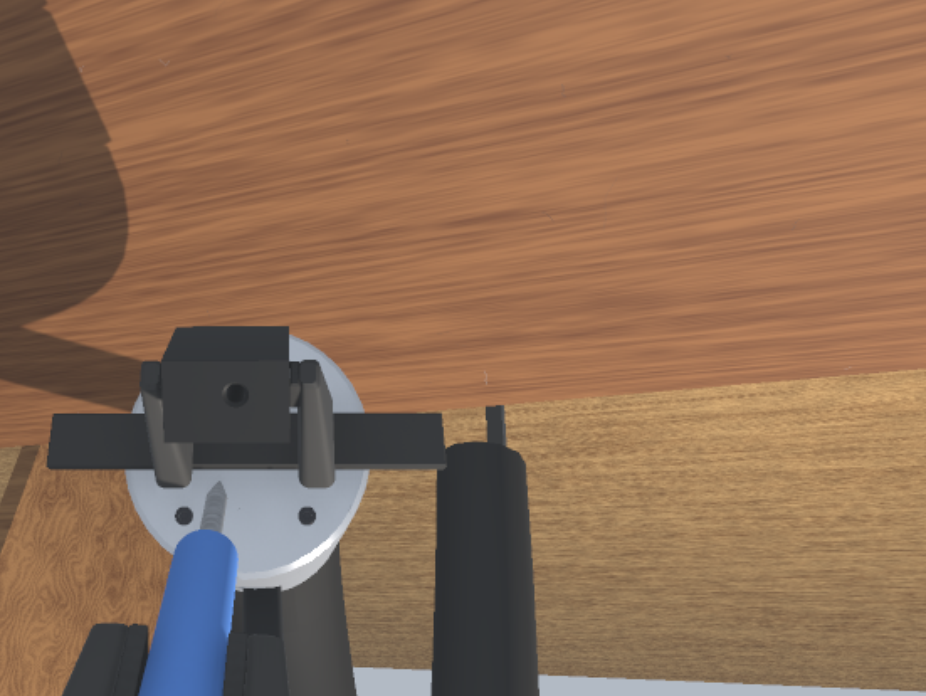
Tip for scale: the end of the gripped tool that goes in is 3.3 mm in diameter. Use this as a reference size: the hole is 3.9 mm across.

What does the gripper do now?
Move the gripped tool 4.2 mm towards the camera. Then push it straight in.
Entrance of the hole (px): [235, 394]
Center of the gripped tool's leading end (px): [219, 482]
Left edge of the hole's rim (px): [225, 393]
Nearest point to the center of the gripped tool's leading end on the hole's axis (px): [224, 458]
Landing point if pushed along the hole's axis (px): [231, 414]
